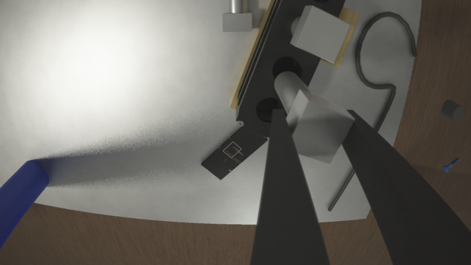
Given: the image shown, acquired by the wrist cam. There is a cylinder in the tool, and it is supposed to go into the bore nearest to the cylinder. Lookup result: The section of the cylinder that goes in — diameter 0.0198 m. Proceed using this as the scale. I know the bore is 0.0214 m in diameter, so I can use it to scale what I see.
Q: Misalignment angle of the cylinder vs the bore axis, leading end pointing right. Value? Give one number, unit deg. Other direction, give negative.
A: 0
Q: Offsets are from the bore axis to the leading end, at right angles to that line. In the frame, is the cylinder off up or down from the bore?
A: down
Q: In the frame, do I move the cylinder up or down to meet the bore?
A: up
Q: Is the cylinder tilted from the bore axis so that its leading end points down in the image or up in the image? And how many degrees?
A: 0°
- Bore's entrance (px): (287, 71)
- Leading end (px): (287, 84)
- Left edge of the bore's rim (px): (273, 70)
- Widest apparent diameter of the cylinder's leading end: 26 px
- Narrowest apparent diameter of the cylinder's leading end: 25 px
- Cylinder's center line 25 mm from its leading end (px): (294, 94)
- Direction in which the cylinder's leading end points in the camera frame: [0.00, -0.44, 0.90]
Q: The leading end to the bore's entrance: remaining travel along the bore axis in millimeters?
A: Hard to tell at this size: probably 0 to 17 mm. A closer look would settle it.
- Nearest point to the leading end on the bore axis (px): (288, 72)
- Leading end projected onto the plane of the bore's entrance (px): (286, 83)
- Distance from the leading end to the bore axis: 9.3 mm
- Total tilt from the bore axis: 0°
